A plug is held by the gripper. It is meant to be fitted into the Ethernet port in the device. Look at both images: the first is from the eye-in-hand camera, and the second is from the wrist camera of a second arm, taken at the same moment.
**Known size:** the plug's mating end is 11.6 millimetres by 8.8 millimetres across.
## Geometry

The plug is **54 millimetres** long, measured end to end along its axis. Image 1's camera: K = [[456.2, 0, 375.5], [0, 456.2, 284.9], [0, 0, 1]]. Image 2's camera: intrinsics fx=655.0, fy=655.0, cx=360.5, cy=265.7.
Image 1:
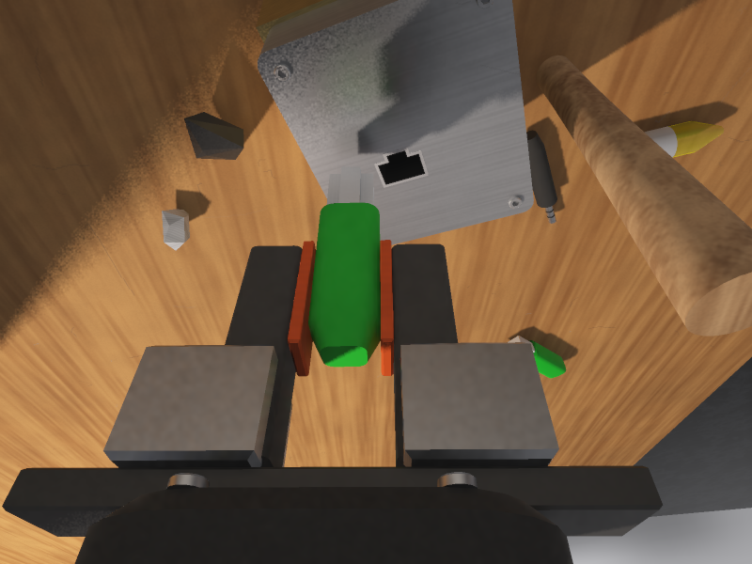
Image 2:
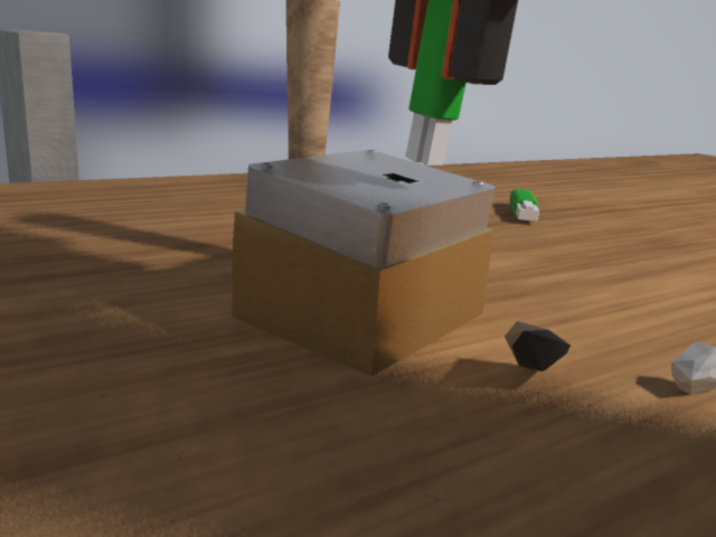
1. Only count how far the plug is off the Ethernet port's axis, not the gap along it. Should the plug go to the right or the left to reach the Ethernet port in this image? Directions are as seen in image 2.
The left

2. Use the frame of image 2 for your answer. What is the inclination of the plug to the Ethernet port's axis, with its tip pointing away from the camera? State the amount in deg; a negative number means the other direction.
-2

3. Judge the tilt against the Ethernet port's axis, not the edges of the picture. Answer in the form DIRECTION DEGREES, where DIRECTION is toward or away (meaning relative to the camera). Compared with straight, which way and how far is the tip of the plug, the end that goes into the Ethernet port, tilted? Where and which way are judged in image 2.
toward 2

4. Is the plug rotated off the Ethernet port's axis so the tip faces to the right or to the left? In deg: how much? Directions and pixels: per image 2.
Left, 1°

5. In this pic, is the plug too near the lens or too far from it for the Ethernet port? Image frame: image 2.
Too near

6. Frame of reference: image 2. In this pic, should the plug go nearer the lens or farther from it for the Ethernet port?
Farther

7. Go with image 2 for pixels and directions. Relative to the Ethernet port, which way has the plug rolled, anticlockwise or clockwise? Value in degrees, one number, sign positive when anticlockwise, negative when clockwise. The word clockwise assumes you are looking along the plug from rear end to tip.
-18

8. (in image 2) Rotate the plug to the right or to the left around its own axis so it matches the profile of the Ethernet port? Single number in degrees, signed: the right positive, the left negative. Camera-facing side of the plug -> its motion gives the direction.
18
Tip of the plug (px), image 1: (352, 183)
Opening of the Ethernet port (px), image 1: (401, 169)
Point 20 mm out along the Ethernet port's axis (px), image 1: (404, 215)
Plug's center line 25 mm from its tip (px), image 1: (349, 250)
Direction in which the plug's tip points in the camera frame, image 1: [0.00, -0.78, 0.63]
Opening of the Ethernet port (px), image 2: (400, 178)
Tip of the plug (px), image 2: (423, 161)
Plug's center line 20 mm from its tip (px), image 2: (436, 99)
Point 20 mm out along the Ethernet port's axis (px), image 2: (409, 121)
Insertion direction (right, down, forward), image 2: [-0.14, 0.92, 0.36]
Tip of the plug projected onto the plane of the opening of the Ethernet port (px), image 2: (419, 189)
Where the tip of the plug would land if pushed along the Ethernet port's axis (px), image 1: (353, 162)

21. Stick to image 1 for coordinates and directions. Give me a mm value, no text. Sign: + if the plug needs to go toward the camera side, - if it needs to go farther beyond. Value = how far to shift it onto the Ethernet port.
-2.5

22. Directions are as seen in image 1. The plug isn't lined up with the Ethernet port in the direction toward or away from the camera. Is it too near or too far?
Too near
